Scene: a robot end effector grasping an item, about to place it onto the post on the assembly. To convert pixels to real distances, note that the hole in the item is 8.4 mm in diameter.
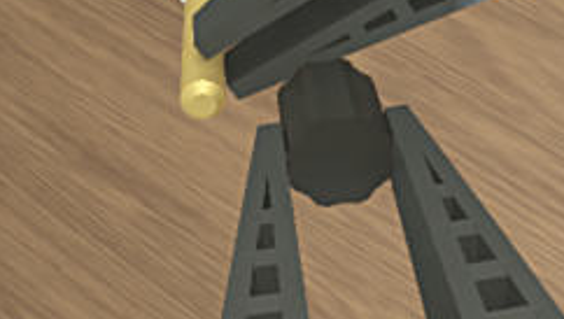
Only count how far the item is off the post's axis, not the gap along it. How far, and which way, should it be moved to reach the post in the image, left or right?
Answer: 22 mm left
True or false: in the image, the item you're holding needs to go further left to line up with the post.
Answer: True
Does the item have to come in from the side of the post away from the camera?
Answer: Yes
